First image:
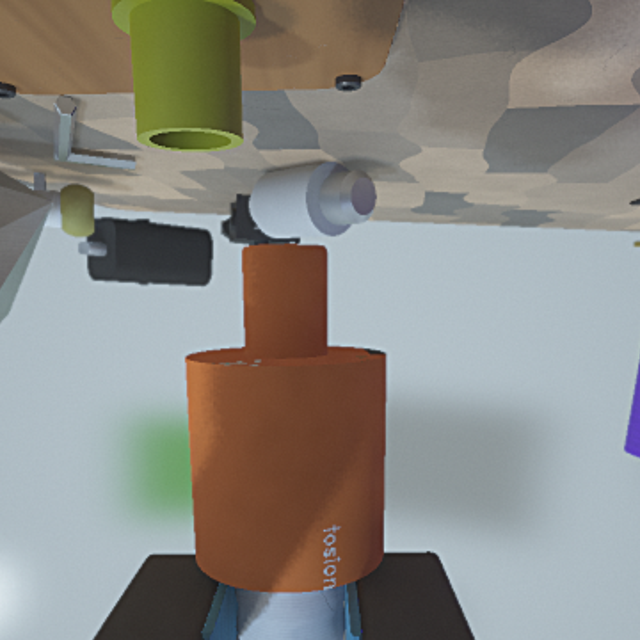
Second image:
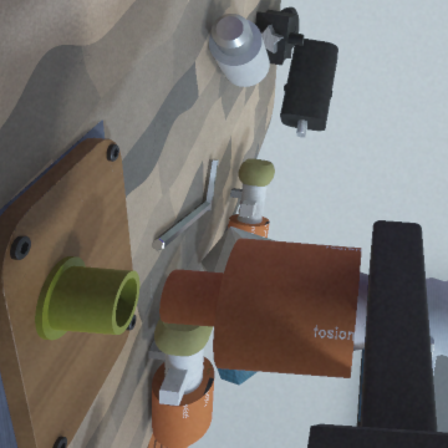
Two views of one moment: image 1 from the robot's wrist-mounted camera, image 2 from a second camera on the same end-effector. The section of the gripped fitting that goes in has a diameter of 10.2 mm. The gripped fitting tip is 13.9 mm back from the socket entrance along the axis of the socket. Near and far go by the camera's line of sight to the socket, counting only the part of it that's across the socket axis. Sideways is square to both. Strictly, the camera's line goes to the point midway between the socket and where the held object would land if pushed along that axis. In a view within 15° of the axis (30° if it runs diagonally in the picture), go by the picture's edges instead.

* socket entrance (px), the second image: (126, 302)
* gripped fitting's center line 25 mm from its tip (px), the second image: (291, 305)
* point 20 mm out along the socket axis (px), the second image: (214, 308)
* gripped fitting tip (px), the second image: (169, 295)
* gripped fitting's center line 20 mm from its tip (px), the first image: (287, 412)
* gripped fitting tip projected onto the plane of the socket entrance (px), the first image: (282, 120)
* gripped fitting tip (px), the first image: (284, 246)
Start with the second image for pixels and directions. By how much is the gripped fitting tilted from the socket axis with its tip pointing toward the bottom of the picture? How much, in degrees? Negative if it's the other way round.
0.0
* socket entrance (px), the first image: (190, 140)
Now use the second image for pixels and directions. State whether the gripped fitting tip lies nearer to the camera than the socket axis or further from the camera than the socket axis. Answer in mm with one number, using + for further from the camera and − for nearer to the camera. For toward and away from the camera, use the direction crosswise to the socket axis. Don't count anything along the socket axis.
-15.3
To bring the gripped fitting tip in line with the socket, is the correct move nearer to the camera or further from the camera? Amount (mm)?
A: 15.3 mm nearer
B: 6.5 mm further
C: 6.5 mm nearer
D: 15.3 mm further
D
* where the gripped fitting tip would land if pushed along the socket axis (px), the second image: (100, 290)
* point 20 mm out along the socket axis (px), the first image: (198, 299)
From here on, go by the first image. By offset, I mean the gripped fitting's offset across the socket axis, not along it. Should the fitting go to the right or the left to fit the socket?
It should go to the left.
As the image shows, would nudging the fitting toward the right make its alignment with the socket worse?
Yes
